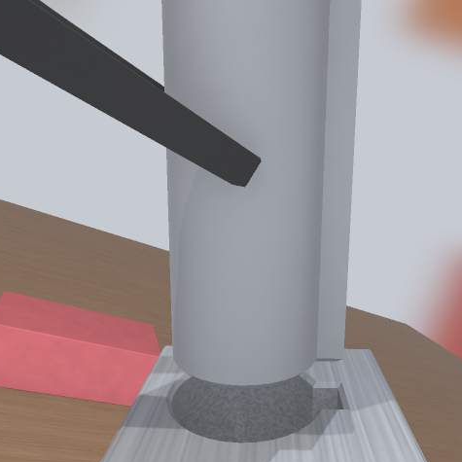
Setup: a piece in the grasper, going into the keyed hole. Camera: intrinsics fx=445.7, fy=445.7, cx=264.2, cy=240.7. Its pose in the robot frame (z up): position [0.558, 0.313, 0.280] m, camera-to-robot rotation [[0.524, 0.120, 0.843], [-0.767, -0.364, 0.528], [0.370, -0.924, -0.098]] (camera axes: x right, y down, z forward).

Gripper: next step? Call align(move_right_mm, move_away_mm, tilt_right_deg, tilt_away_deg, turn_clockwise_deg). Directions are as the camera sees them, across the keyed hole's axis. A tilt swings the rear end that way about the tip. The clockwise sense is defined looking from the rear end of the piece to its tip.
align(0.0, 0.0, 0, 0, 0)

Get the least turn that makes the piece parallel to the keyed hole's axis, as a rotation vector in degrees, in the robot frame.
[0, 0, 0]

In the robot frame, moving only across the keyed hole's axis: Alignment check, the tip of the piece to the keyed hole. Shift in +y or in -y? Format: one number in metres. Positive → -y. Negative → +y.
0.000
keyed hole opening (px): (245, 393)
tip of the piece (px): (245, 353)
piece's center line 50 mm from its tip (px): (246, 109)
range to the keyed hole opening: 10.2 cm

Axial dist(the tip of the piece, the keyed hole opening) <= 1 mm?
no
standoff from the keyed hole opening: 0.009 m
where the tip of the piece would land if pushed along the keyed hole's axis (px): (245, 393)
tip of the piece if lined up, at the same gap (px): (245, 353)
